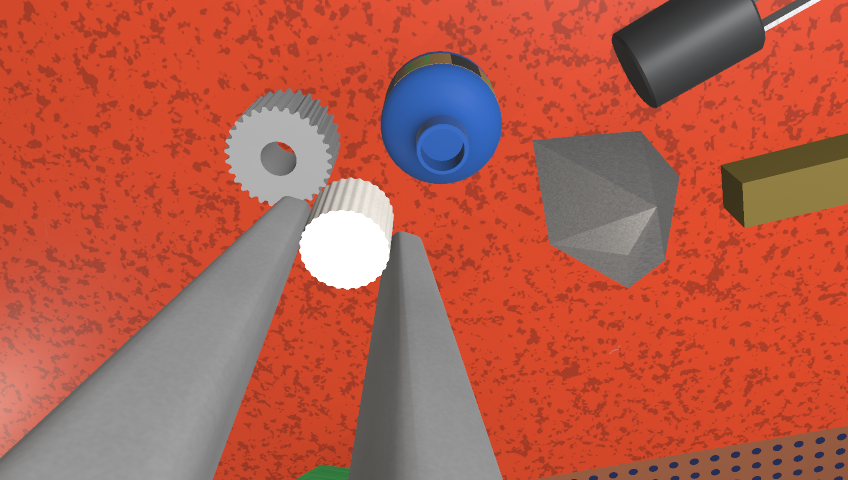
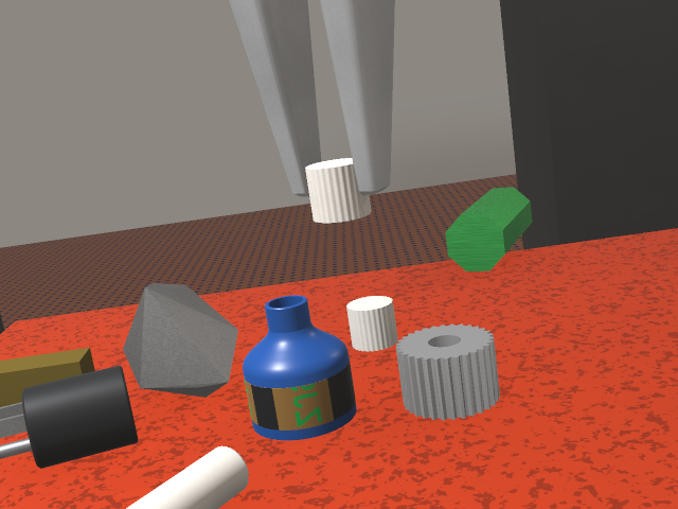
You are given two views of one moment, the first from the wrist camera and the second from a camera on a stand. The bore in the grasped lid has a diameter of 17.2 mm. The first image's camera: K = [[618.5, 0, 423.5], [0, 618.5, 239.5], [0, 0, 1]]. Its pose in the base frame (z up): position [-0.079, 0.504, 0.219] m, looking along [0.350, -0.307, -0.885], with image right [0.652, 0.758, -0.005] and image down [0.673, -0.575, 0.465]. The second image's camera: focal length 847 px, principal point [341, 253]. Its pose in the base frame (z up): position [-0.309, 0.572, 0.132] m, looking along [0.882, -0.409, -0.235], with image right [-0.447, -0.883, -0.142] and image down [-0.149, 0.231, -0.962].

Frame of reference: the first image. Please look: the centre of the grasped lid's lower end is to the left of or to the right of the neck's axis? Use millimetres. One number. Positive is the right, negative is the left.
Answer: -23
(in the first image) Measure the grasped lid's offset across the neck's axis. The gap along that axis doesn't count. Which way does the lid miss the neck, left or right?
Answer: left
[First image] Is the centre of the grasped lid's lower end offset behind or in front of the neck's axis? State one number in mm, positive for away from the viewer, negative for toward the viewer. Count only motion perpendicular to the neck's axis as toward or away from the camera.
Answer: +10
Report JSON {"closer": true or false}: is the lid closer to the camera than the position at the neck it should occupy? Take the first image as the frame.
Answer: {"closer": false}
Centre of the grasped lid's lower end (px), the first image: [353, 215]
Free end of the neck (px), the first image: [442, 150]
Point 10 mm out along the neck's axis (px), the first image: [443, 162]
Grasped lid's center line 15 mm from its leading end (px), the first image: [346, 242]
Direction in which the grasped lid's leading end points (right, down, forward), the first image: [0.01, -0.47, 0.89]
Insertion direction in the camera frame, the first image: [0.01, -0.47, 0.89]
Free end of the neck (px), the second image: [285, 301]
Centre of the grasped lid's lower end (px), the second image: [342, 216]
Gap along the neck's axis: 28 mm
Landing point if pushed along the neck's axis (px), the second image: [353, 291]
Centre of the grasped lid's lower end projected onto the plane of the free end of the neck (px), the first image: [363, 175]
